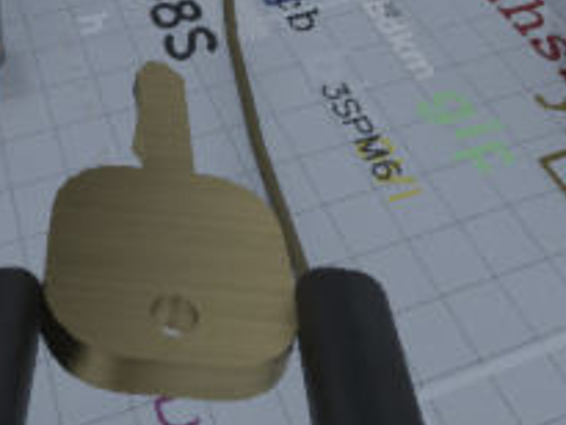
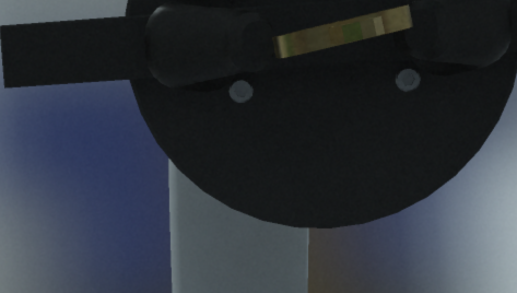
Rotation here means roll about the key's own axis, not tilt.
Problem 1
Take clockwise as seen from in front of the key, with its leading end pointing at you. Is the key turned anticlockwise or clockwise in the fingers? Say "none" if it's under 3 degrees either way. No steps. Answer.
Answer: anticlockwise
